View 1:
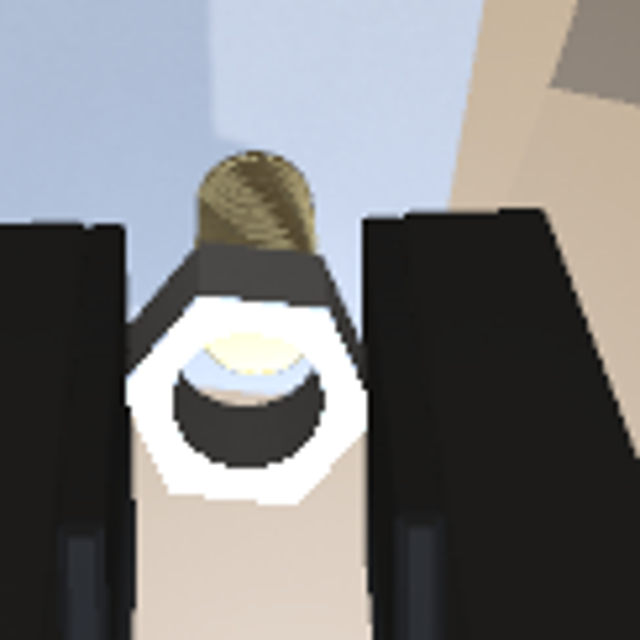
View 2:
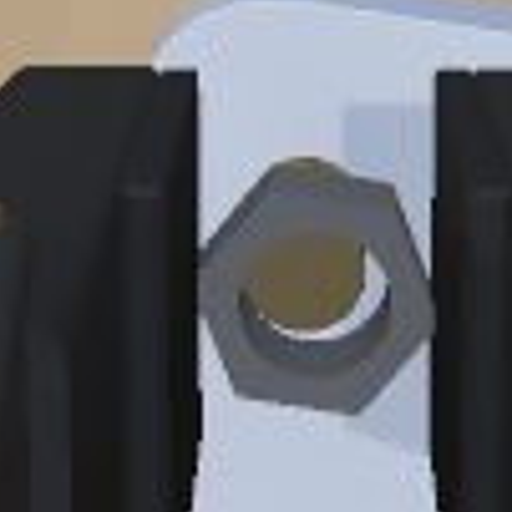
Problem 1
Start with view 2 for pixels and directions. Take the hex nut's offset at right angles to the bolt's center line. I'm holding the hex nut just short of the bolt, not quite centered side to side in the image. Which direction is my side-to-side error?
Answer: Rightward.
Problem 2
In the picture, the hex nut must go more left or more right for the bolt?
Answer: More left
